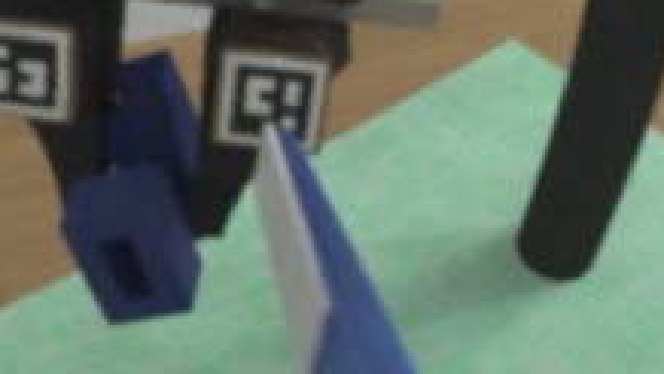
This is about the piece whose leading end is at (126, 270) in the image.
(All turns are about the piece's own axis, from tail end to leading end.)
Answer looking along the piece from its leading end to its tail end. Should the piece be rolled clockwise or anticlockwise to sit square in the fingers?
Clockwise
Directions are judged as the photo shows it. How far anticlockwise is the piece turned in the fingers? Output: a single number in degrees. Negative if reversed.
25
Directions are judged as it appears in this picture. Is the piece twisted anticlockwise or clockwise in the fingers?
Anticlockwise
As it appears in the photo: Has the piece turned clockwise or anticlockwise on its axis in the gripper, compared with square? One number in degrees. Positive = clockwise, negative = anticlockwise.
-25
